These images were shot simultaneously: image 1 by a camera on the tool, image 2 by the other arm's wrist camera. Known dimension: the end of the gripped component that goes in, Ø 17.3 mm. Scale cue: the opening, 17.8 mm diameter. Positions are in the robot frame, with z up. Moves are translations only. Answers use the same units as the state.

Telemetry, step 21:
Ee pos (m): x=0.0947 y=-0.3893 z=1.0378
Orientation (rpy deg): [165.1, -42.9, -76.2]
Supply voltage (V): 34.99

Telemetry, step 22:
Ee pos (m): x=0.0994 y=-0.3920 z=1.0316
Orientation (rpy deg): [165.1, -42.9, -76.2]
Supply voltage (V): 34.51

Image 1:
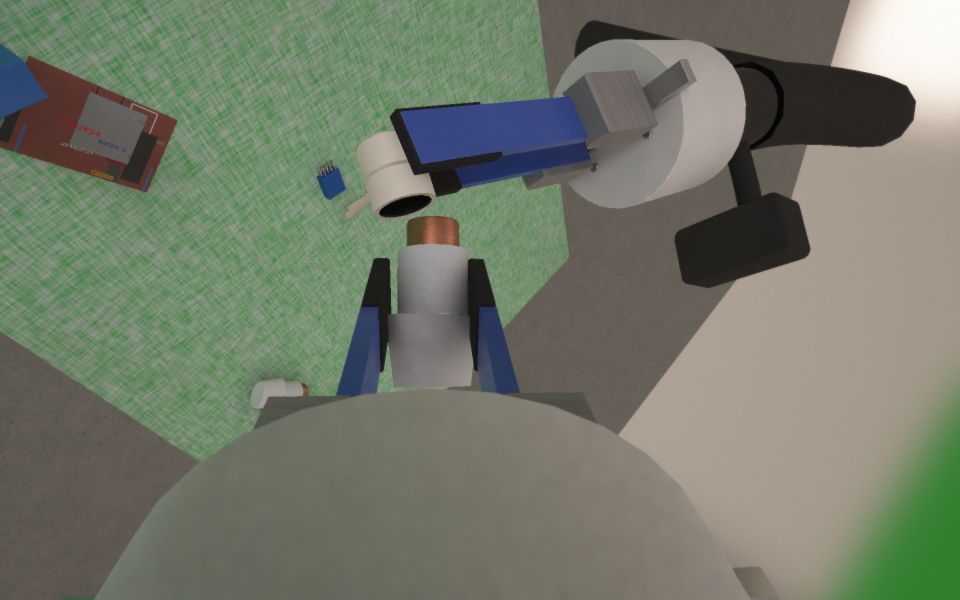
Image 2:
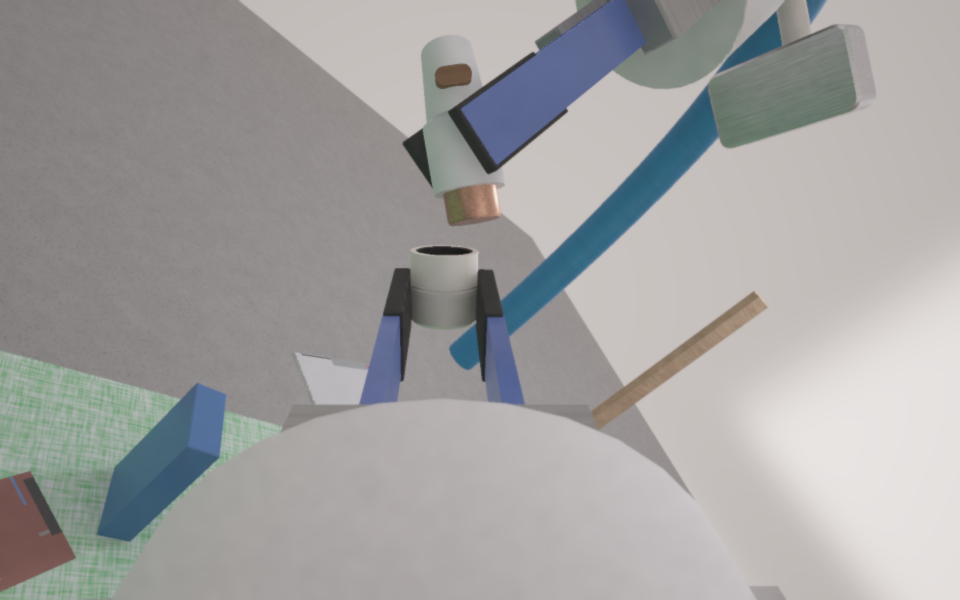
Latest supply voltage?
34.51 V
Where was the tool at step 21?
x=0.0947 y=-0.3893 z=1.0378
